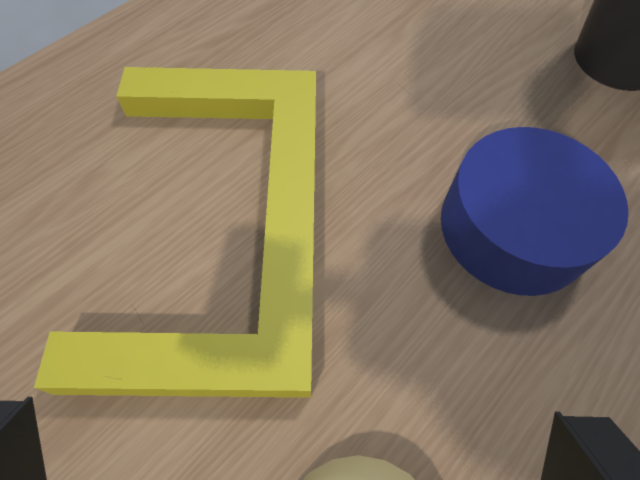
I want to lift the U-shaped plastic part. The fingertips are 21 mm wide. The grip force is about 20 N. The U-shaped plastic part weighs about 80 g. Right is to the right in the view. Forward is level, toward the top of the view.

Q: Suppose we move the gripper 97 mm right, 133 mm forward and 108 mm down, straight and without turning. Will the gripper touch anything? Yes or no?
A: Yes

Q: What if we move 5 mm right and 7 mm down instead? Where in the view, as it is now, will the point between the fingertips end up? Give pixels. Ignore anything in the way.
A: [318, 450]
